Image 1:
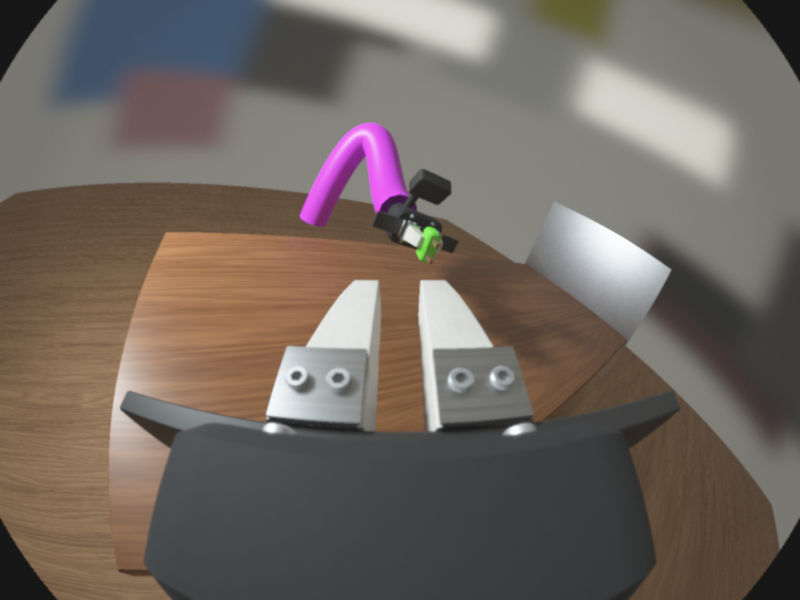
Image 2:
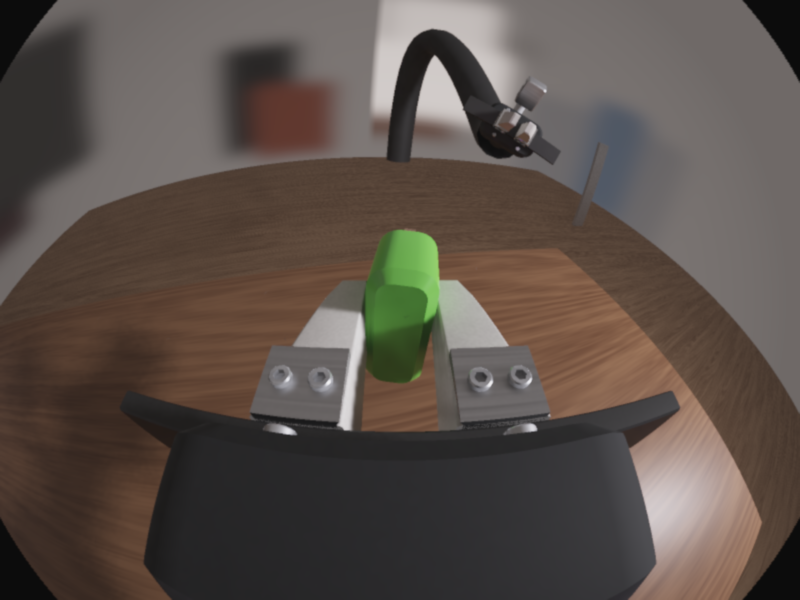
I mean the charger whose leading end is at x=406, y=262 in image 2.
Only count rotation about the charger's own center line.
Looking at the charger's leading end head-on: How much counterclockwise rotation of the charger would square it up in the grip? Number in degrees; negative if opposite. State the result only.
-5
